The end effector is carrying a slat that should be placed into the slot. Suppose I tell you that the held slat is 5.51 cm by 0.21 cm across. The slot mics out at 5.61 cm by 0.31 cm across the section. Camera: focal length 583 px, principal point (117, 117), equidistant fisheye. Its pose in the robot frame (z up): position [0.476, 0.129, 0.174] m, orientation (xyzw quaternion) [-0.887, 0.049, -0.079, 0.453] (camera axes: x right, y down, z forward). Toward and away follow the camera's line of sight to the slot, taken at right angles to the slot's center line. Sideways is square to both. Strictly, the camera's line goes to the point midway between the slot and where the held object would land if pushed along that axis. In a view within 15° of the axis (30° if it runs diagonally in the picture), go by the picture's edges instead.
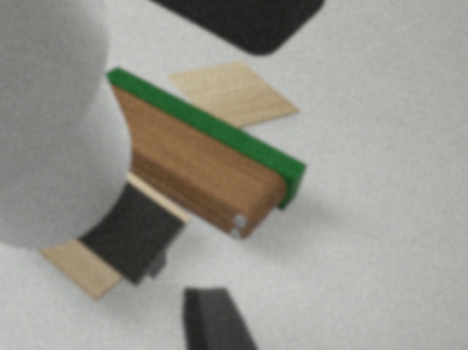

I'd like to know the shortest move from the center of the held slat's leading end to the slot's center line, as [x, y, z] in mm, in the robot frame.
[0.1, -0.1, -1.5]
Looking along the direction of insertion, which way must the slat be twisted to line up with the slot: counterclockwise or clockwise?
counterclockwise
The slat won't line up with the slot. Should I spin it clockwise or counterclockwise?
Spin it 5° counterclockwise.
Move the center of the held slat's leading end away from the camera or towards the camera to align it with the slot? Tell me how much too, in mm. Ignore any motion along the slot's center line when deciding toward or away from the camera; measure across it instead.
1.2 mm away
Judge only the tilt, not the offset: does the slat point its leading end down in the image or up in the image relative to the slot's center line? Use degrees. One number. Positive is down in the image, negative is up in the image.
1
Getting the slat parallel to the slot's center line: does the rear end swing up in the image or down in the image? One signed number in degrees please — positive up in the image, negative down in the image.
-1
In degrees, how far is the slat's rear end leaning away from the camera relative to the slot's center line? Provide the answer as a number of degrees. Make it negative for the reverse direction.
1
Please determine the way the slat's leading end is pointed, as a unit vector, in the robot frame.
[0.77, 0.64, 0.00]
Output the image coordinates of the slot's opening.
(151, 176)
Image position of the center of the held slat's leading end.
(141, 182)
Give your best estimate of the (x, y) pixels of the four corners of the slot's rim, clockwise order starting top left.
(103, 144), (205, 205), (203, 211), (103, 150)
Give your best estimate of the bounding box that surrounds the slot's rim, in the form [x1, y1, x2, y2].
[103, 144, 205, 211]
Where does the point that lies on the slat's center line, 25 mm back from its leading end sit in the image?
(101, 210)
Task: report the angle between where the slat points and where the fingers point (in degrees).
58
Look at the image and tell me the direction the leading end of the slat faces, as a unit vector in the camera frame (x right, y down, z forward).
[0.66, -0.39, 0.65]
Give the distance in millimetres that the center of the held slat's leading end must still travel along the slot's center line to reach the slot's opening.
7.8 mm
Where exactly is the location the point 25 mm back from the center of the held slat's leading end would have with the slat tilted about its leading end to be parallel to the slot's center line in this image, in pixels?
(102, 211)
